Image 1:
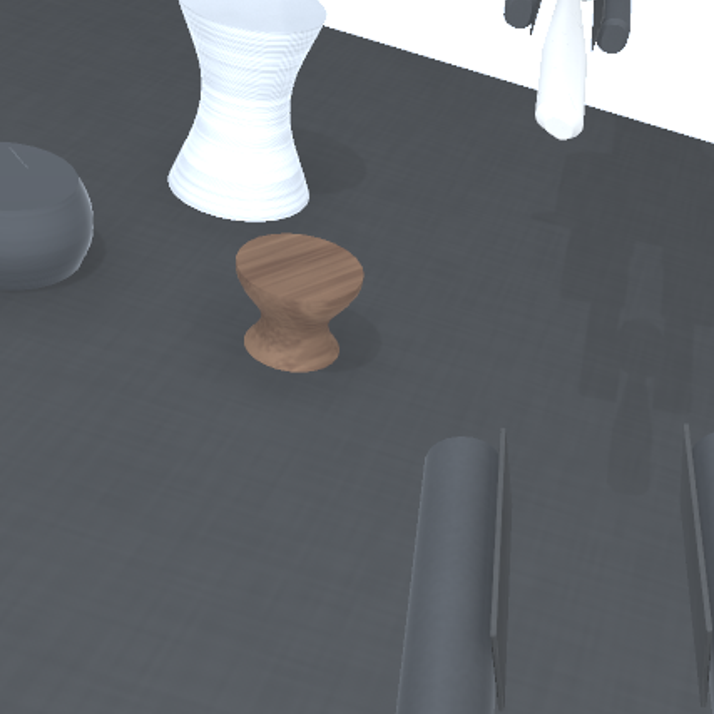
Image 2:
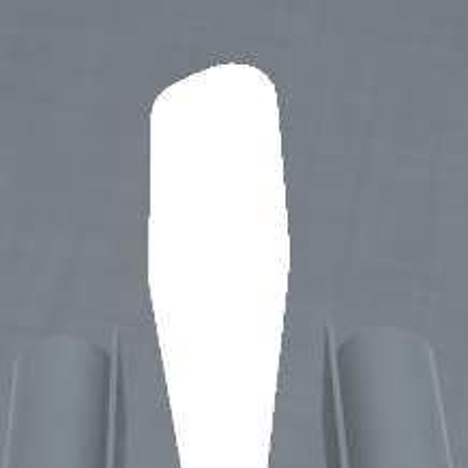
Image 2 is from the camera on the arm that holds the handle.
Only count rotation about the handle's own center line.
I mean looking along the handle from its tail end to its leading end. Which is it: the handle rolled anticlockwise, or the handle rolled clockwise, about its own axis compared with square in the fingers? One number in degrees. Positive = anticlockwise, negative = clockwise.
+22

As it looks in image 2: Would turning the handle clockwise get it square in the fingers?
yes
